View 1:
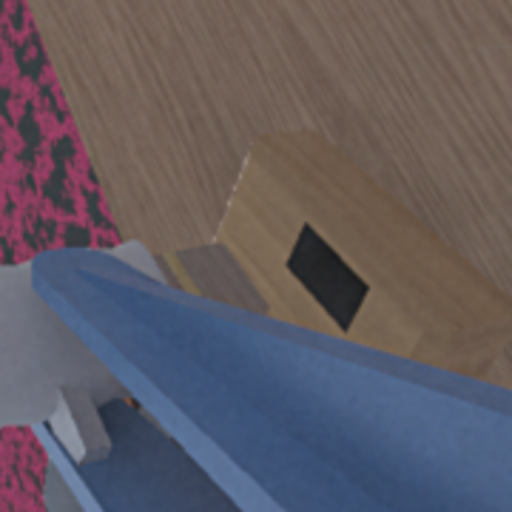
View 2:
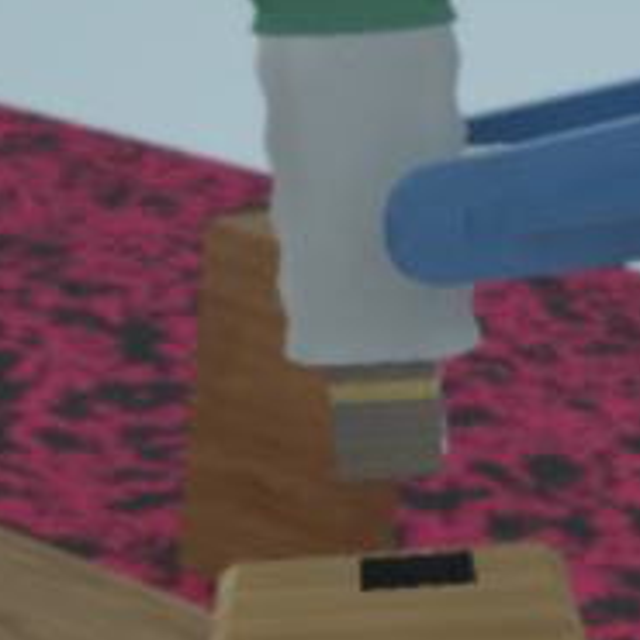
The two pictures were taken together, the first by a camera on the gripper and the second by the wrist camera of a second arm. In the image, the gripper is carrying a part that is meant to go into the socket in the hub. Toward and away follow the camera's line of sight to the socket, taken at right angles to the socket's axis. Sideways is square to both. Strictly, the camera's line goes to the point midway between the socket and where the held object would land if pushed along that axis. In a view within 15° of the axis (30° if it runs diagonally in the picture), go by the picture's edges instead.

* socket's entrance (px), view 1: (325, 275)
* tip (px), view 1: (238, 291)
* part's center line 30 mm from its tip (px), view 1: (56, 330)
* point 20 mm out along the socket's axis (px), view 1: (219, 297)
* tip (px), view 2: (393, 463)
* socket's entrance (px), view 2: (417, 570)
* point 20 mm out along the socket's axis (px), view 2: (406, 407)
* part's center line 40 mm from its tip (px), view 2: (361, 106)
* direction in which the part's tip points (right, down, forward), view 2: [0.06, 0.92, 0.38]
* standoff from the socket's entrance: 14 mm
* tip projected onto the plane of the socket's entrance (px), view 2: (401, 579)
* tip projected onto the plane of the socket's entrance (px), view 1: (311, 276)
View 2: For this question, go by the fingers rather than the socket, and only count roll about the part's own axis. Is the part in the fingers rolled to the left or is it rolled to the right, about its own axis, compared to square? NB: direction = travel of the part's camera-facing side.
left
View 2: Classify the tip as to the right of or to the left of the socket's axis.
left
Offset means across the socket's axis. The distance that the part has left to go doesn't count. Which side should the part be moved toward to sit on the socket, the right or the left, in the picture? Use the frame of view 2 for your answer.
right
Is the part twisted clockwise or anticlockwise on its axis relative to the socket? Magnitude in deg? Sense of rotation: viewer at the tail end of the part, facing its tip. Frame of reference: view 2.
clockwise, 4°
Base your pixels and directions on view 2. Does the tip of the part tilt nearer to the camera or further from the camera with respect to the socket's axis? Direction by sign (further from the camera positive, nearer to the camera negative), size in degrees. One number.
+2
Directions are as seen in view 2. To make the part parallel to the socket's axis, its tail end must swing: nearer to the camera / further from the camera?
further
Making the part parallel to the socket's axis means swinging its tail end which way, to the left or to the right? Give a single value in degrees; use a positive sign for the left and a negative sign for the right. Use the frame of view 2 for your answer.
-1
